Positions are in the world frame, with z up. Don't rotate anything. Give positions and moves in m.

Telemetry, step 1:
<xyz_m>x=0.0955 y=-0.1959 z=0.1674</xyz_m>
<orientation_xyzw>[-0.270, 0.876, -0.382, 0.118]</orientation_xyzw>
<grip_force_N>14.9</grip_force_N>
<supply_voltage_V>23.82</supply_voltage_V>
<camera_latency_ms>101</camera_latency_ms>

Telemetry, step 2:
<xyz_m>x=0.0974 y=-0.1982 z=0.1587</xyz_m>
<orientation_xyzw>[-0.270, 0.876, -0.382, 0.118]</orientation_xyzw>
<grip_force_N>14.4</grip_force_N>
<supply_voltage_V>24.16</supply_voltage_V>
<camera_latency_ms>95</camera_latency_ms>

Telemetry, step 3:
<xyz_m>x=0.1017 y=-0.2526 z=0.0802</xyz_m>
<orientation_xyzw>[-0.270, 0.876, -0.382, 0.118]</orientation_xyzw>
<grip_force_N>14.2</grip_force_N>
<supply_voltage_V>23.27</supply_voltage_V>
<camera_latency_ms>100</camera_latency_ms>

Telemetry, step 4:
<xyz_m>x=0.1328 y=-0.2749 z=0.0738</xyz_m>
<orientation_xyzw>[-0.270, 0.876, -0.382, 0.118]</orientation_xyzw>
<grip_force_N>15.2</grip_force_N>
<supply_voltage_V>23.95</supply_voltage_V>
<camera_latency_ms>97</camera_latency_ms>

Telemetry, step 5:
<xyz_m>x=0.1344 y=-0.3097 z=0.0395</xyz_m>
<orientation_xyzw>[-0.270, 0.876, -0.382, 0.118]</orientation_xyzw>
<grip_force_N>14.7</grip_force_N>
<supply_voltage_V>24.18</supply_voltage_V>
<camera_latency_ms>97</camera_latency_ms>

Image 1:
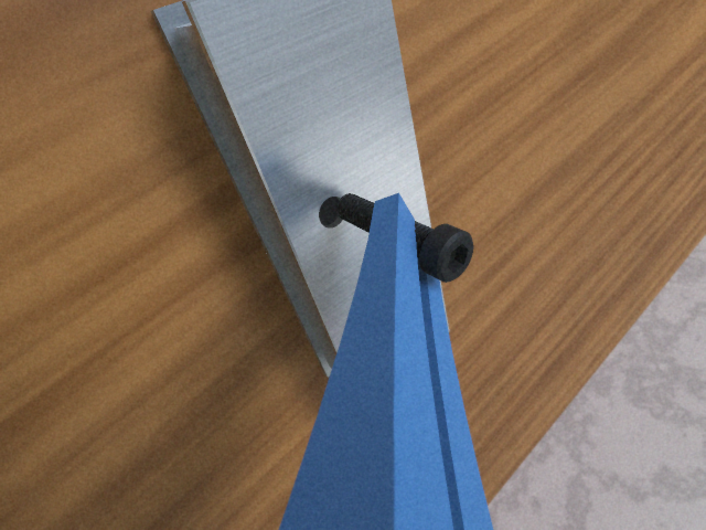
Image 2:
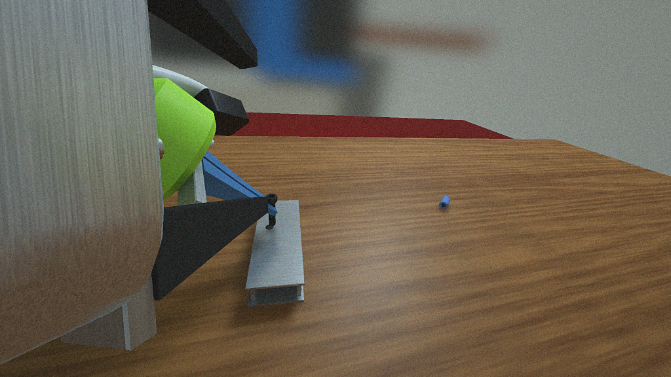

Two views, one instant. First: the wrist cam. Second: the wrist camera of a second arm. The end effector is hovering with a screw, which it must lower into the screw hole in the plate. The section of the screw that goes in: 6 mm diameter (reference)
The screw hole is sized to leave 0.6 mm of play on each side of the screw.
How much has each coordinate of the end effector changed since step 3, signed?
x=0.0327 y=-0.0571 z=-0.0407
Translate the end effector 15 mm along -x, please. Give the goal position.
x=0.1194 y=-0.3097 z=0.0395
